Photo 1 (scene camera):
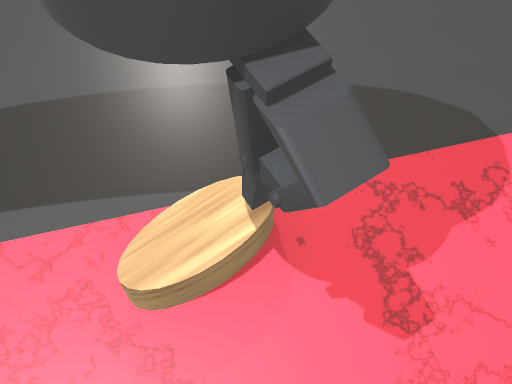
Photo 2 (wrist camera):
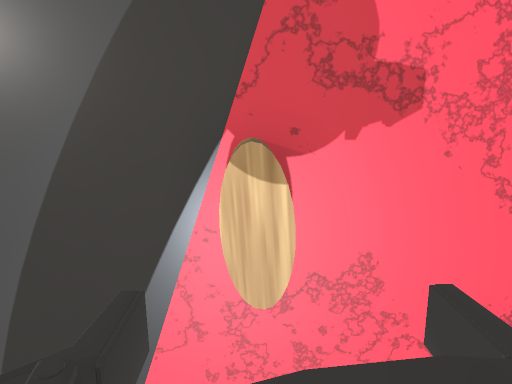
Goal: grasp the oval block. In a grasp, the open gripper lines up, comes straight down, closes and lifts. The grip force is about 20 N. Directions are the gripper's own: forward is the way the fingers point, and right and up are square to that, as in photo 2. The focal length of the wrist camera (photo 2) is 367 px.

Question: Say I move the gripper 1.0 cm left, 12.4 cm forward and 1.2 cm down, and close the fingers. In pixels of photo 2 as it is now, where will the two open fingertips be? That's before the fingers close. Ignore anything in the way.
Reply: [186, 225] and [310, 223]

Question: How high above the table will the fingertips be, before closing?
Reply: 1.4 cm

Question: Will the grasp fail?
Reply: No
